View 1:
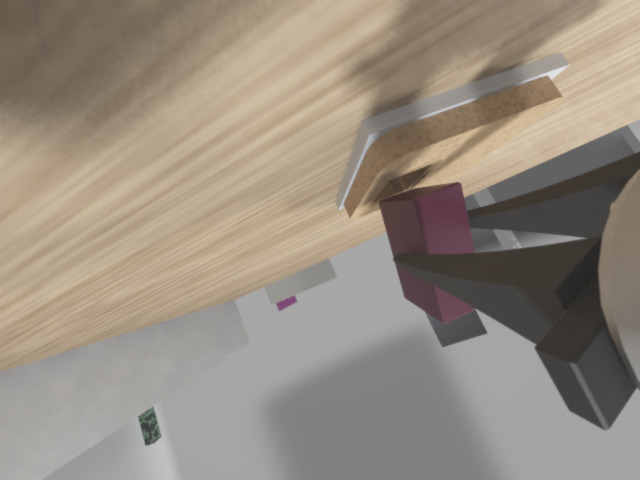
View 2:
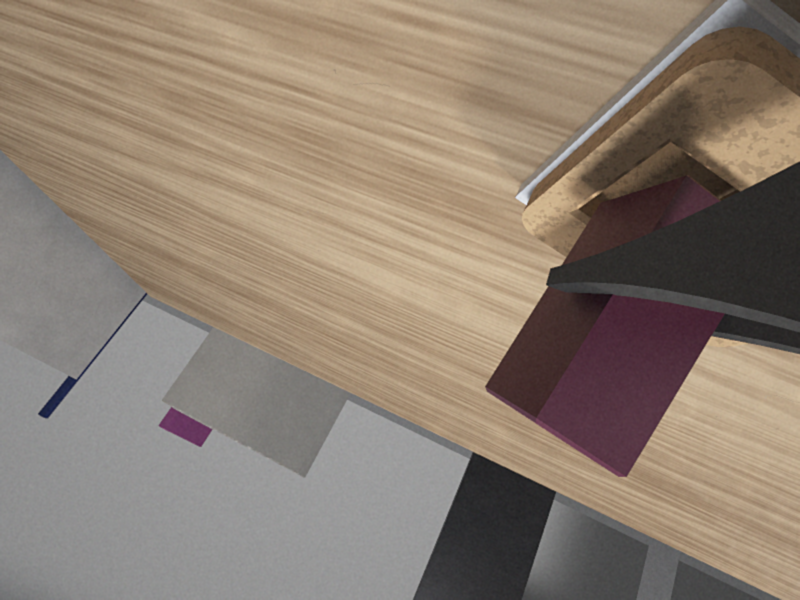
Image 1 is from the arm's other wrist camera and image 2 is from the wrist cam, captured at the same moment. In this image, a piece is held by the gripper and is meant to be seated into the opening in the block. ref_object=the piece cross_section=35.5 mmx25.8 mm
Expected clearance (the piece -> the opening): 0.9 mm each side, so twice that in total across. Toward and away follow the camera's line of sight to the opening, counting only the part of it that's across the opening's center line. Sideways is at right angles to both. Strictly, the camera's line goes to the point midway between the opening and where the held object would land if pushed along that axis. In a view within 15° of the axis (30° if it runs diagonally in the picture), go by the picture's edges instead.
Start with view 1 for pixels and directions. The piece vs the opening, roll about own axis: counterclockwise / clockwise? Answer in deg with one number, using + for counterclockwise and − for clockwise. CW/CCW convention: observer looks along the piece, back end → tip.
-1

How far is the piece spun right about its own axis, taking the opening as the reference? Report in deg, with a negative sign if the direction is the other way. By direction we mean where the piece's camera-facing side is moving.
1

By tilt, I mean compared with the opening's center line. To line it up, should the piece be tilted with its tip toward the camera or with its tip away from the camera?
Tilt it 17° with its tip away from the camera.

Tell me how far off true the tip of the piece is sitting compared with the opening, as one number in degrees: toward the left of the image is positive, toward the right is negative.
-12°

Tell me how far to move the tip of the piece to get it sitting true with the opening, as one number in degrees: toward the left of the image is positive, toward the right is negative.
12°

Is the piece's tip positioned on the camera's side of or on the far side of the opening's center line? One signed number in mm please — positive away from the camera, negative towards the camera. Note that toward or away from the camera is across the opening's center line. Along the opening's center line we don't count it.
-7.9

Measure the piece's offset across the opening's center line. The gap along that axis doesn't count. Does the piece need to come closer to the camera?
No.
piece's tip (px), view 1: x=414, y=192
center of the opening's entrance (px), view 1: x=400, y=187
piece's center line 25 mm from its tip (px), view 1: x=424, y=236
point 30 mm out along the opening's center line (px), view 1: x=424, y=234
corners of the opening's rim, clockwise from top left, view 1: x=390, y=181, x=438, y=162, x=407, y=191, x=370, y=206
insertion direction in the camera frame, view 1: [-0.39, -0.91, 0.16]
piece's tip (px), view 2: x=676, y=215
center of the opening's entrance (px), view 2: x=655, y=210
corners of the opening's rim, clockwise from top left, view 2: x=576, y=213, x=669, y=146, x=752, y=206, x=644, y=258
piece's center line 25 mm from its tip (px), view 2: x=628, y=294
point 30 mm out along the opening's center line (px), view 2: x=629, y=293
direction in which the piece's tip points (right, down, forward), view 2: [0.54, -0.84, 0.06]
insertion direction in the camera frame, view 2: [0.44, -0.81, 0.40]
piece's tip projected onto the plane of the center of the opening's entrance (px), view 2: x=682, y=195
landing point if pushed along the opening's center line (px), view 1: x=407, y=179

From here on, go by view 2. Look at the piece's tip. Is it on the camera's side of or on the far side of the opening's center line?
camera's side

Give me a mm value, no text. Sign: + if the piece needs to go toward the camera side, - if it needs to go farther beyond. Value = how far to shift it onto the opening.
-7.5

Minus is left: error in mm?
5.6 mm

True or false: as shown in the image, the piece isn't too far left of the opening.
True

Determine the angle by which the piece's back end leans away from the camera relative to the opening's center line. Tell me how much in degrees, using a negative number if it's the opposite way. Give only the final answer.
16

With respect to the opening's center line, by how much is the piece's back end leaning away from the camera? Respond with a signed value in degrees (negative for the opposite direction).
16
